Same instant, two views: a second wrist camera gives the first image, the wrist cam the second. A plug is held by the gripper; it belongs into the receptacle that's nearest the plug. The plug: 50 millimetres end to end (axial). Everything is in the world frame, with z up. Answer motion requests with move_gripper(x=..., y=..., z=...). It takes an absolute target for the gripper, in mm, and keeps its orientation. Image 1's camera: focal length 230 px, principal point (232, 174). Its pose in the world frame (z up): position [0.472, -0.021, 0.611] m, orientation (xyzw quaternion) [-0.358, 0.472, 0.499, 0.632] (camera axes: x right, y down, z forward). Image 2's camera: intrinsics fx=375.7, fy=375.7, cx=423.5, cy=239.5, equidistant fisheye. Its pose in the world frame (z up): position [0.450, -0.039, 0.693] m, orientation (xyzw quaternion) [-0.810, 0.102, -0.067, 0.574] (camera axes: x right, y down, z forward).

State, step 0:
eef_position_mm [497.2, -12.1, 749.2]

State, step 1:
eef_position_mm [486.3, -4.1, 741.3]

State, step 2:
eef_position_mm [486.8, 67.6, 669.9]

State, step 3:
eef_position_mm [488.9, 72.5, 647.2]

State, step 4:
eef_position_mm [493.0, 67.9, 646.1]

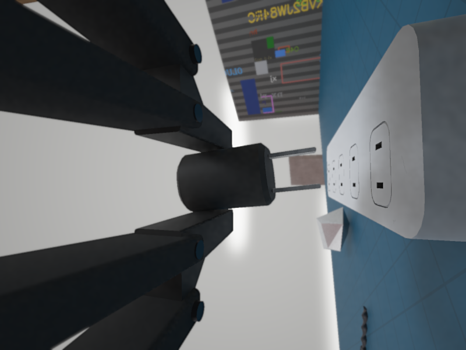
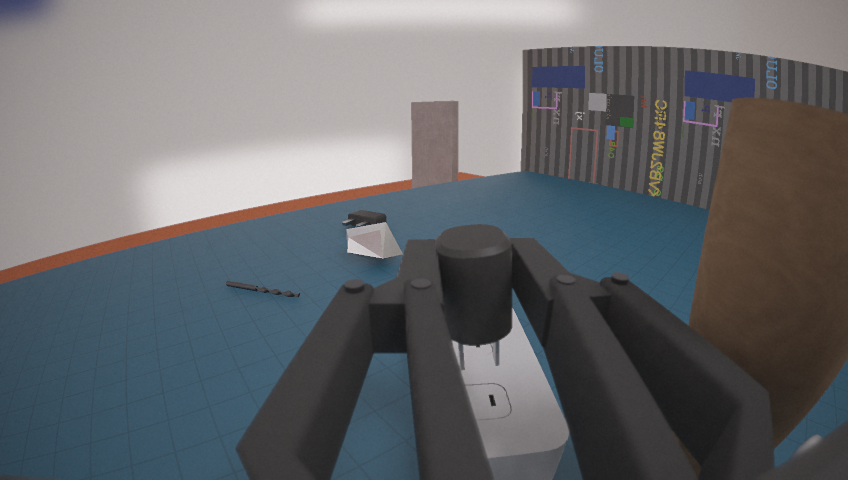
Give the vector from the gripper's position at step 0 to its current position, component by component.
[-4.2, 80.0, -103.1]
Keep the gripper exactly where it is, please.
move_gripper(x=493.0, y=67.9, z=646.1)
